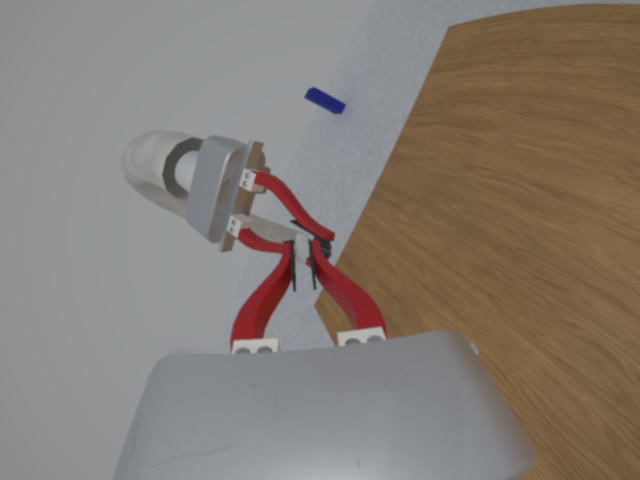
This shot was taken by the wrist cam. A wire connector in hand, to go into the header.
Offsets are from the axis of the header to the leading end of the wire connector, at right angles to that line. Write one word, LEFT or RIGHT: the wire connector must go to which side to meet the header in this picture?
RIGHT
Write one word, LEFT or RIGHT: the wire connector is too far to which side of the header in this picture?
LEFT
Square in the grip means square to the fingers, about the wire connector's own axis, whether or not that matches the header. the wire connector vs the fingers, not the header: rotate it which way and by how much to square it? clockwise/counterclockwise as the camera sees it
counterclockwise, 19°
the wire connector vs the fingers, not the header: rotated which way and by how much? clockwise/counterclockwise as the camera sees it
clockwise, 19°
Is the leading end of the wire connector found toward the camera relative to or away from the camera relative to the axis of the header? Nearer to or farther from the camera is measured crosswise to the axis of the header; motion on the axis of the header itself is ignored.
toward
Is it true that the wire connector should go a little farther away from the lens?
Yes
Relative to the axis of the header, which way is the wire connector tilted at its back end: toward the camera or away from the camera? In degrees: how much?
toward, 2°
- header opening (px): (321, 259)
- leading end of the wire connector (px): (300, 240)
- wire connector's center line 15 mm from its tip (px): (301, 249)
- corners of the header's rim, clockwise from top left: (320, 251), (329, 254), (323, 267), (314, 265)
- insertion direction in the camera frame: [-0.09, -0.40, 0.91]
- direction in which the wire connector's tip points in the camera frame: [-0.11, -0.36, 0.93]
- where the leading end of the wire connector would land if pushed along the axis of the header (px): (300, 240)
